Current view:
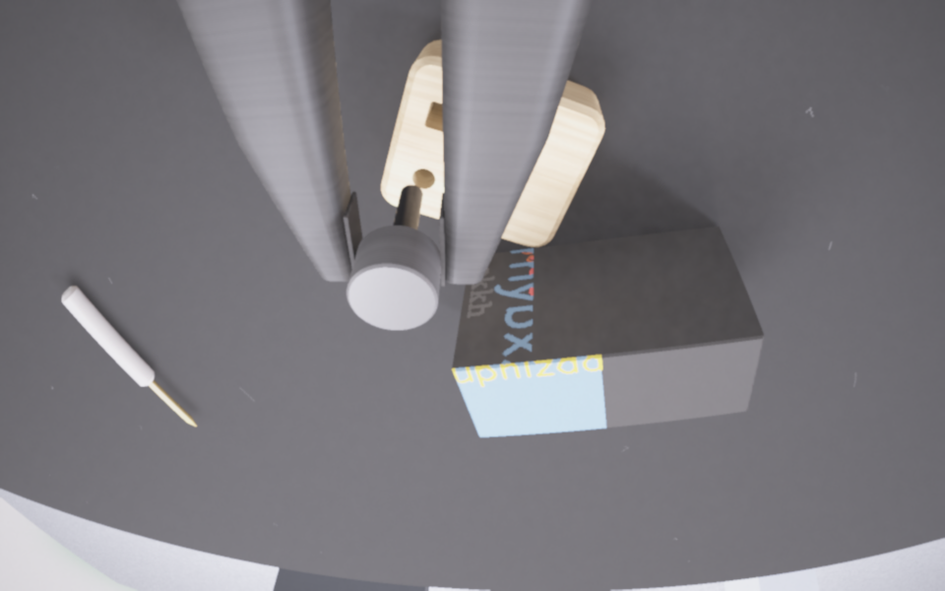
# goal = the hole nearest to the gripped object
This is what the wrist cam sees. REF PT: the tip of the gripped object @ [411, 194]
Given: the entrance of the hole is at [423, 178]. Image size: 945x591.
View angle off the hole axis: 31 degrees
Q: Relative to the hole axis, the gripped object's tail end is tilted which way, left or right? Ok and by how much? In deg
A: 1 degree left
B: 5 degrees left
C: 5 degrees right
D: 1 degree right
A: C
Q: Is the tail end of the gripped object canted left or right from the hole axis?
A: Right
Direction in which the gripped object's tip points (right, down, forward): [0.02, -0.69, 0.72]
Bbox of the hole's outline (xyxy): [412, 168, 435, 189]
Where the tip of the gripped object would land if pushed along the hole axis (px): [423, 161]
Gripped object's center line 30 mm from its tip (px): [395, 281]
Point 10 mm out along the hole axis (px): [416, 198]
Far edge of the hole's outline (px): [420, 188]
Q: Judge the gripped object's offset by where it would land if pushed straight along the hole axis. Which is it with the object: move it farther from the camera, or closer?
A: Move it farther from the camera, 4.9 mm.
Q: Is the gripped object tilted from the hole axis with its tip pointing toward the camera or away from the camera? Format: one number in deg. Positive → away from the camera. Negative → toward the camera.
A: 0
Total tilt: 5 degrees
